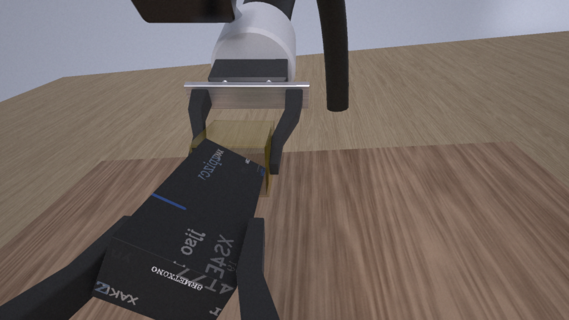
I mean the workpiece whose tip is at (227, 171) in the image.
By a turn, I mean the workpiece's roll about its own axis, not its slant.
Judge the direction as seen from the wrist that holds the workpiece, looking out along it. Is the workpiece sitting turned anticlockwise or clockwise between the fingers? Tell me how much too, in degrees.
29° clockwise

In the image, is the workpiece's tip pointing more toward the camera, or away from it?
away

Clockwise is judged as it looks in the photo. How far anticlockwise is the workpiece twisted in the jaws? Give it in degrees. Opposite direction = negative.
-29

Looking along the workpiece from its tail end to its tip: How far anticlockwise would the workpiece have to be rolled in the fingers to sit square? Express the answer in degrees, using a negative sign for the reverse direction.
+29
